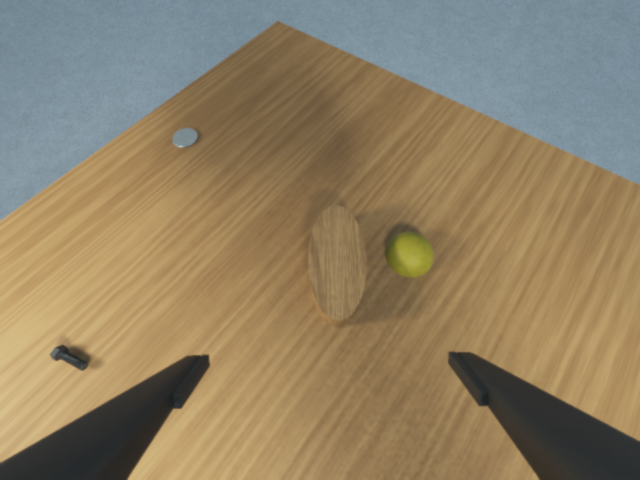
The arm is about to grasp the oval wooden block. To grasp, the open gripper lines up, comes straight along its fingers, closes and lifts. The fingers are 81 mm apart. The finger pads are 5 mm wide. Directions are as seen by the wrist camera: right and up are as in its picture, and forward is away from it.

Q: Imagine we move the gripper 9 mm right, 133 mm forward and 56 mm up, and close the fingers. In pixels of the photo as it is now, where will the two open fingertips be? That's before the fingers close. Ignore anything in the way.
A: (282, 221) and (389, 218)

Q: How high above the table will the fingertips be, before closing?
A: 33 mm

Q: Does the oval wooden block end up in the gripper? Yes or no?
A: No

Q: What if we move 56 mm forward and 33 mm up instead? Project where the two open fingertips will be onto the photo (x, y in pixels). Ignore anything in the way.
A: (247, 256) and (404, 253)

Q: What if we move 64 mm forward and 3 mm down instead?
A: (251, 321) and (400, 319)
